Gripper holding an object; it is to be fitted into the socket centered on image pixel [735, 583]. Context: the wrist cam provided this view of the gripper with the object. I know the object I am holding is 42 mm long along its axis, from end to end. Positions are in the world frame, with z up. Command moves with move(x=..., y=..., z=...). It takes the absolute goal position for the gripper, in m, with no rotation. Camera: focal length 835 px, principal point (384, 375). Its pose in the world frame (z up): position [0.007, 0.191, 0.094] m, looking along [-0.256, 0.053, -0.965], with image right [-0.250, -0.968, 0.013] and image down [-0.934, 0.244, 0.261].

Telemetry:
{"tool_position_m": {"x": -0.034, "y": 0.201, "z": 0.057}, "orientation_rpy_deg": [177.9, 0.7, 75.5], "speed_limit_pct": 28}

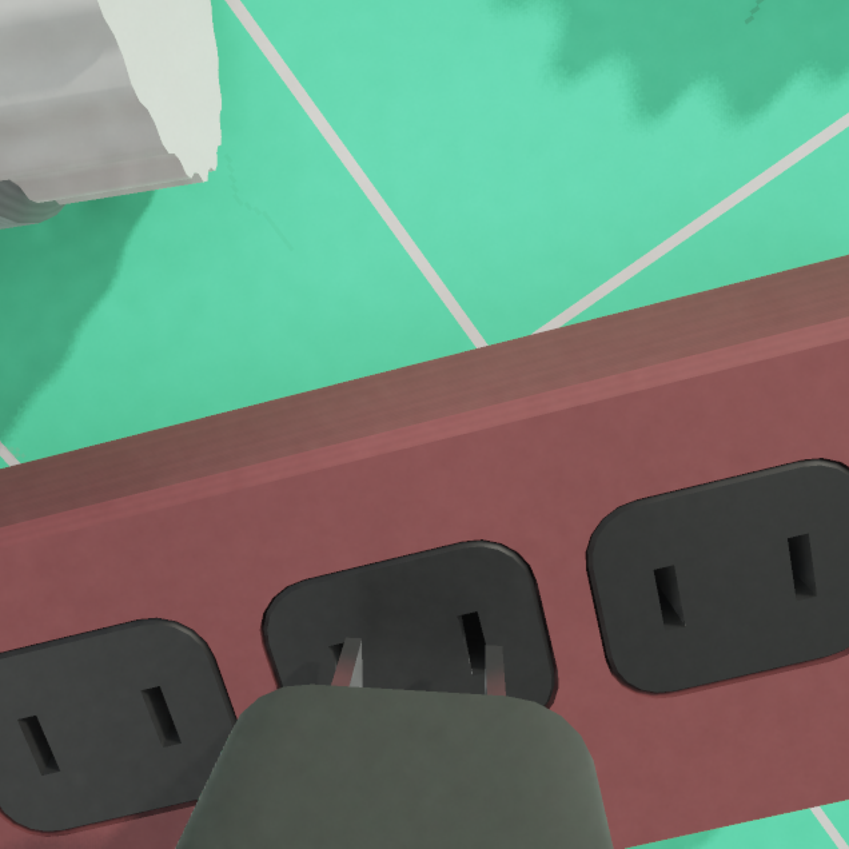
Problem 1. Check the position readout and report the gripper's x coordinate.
-0.034

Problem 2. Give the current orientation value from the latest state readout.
[177.9, 0.7, 75.5]

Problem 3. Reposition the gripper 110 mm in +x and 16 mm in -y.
move(x=0.076, y=0.185, z=0.057)
